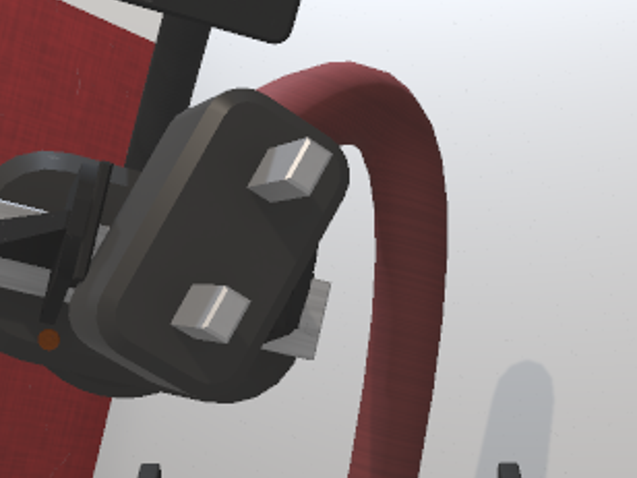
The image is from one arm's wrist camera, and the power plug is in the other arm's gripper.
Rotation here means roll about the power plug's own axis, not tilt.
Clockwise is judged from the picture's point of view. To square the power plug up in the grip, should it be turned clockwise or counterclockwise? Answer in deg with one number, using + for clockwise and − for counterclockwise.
-17
